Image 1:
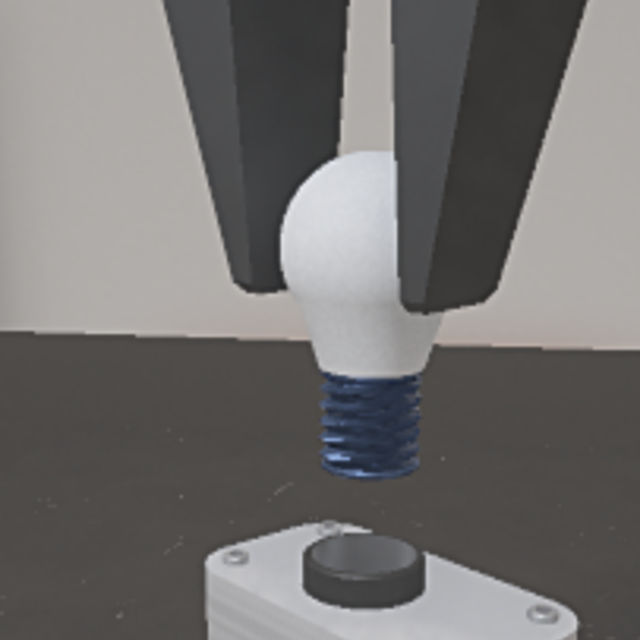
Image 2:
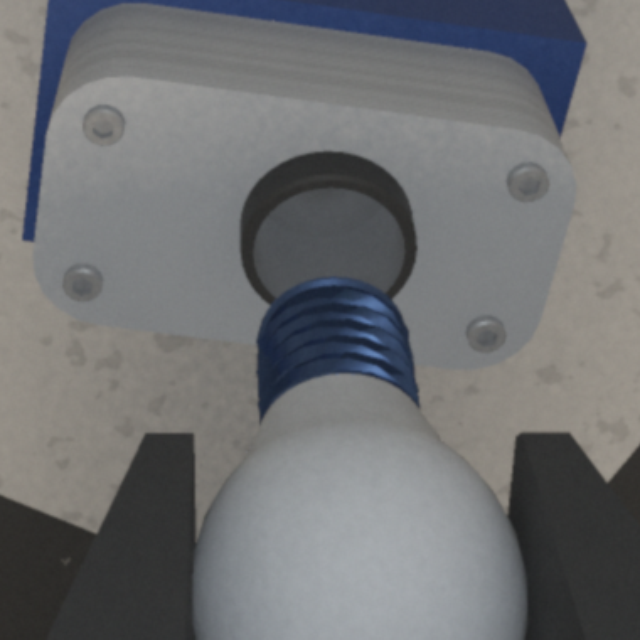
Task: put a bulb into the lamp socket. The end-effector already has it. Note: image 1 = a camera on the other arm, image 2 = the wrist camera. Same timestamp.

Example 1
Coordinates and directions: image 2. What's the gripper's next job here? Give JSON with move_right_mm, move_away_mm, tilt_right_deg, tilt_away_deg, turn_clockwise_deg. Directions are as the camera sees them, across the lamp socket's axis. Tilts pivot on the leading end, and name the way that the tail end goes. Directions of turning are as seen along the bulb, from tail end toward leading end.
{"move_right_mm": 0.5, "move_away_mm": -0.1, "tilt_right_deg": 0, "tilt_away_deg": 0, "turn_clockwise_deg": 0}
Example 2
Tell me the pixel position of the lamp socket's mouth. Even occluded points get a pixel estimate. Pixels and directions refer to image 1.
[364, 553]
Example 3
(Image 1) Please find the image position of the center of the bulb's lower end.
[369, 466]
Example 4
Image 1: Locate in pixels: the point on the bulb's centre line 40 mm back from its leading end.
[376, 162]
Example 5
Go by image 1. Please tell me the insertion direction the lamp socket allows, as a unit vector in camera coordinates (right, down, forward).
[0.00, 0.95, 0.32]
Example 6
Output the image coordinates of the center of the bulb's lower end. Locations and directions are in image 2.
[332, 335]
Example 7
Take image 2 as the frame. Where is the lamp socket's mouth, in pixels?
[329, 252]
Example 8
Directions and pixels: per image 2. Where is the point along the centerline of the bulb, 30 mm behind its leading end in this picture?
[357, 597]
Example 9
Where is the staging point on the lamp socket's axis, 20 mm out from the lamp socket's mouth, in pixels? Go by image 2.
[342, 385]
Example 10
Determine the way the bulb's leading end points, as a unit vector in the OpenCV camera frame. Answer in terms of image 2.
[0.00, -0.41, 0.91]
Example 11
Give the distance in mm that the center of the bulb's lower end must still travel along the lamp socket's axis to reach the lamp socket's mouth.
13 mm
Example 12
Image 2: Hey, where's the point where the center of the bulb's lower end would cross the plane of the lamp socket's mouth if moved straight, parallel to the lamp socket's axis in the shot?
[324, 254]
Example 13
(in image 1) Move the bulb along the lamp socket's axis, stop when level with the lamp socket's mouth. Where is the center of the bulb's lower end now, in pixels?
[367, 553]
